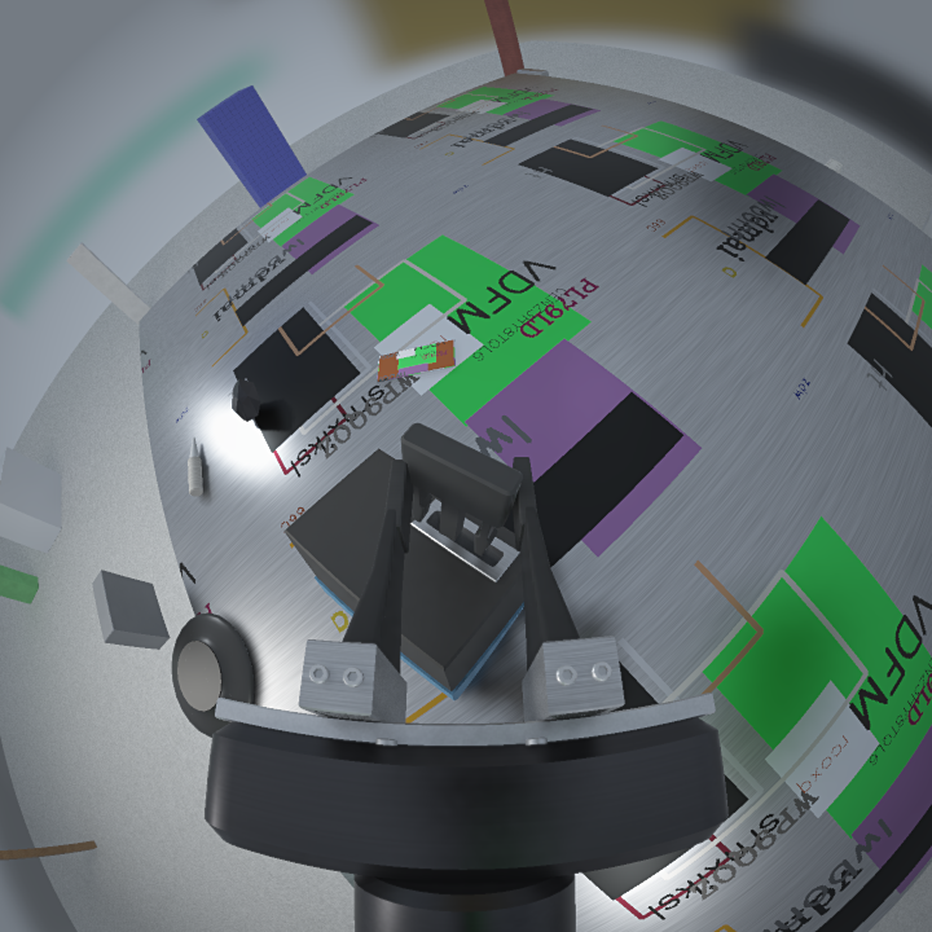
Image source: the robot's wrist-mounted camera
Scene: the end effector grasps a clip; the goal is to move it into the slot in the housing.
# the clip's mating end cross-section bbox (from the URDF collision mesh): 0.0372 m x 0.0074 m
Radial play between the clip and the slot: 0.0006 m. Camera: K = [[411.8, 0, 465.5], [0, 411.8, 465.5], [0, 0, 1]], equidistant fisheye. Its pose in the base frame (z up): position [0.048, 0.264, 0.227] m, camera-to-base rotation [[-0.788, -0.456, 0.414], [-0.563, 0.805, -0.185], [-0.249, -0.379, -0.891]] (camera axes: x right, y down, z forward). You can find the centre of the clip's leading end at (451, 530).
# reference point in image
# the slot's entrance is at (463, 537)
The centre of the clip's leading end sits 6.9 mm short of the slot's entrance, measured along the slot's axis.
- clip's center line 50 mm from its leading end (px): (460, 460)
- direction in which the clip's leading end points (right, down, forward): [-0.09, 0.58, 0.81]
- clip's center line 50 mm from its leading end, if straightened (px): (443, 450)
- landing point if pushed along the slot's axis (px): (451, 539)

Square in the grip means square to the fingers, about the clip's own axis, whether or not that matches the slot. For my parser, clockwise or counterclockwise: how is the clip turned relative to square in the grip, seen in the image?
clockwise

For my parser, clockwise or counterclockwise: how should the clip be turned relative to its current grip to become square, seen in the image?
counterclockwise

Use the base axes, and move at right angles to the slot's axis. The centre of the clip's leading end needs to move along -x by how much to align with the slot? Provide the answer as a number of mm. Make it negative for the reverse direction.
3.7

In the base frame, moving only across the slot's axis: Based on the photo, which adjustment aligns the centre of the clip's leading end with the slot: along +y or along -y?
-y

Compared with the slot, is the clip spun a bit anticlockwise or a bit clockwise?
anticlockwise

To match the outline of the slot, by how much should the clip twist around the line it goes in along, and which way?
Clockwise, 9.4°.

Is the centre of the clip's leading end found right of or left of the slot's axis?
left

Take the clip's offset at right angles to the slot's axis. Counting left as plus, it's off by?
5.3 mm

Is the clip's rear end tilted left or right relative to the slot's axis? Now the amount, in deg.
right, 6.1°

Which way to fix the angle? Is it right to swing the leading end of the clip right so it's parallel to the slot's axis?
yes

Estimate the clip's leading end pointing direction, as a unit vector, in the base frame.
[0.14, 0.37, -0.92]

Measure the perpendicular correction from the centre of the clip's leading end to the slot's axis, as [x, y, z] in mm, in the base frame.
[-3.7, -3.5, -1.4]

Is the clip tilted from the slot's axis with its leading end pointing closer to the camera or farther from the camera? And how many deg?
farther, 5.3°

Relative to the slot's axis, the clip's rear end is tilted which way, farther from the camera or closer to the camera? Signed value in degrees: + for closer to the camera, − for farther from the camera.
5.3

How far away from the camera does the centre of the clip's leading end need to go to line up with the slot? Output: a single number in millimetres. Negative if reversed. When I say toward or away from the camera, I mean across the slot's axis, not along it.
0.3

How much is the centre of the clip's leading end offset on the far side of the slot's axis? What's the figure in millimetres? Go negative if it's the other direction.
-0.3
